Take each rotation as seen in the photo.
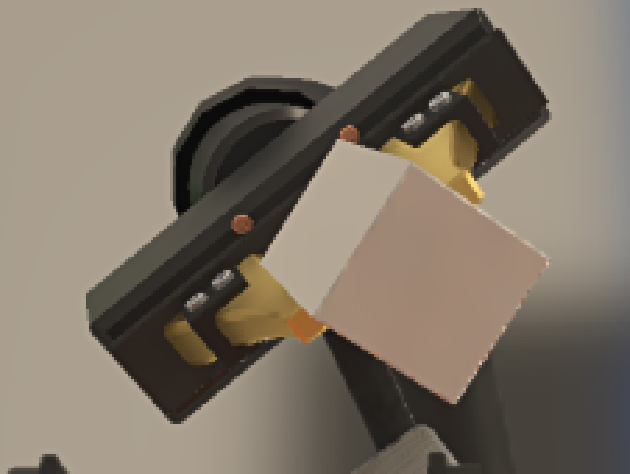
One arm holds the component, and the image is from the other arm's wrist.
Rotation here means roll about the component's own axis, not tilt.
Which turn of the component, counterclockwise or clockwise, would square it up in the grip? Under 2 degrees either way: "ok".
Clockwise
